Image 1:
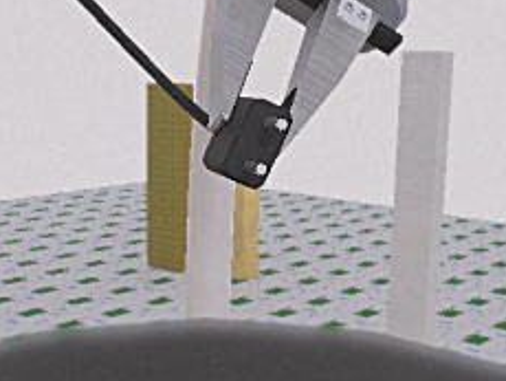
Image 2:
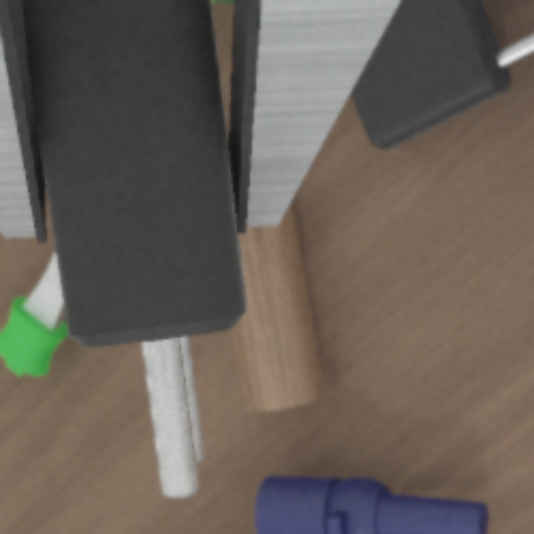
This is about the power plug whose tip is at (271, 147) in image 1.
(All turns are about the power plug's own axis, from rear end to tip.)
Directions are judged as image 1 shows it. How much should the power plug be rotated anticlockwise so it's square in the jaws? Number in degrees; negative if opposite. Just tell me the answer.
-5
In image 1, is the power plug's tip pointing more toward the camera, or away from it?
toward
